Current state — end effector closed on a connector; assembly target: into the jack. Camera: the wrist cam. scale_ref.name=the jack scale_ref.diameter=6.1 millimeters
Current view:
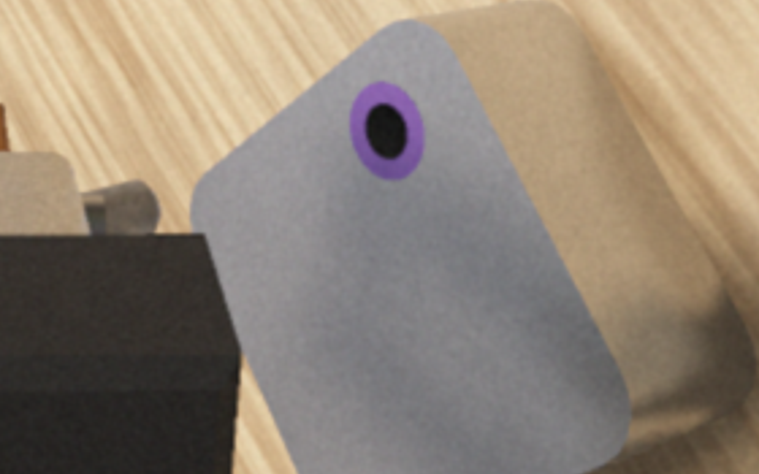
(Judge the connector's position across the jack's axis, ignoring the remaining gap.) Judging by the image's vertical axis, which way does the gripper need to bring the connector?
Up
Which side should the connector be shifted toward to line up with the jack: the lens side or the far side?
the far side
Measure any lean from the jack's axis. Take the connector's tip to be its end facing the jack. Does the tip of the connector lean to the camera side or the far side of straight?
It leans to the camera side, by 6.2°.
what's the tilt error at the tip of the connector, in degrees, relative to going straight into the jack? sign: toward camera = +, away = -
+6.2°
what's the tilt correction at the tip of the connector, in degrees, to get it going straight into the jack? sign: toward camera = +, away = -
-6.2°
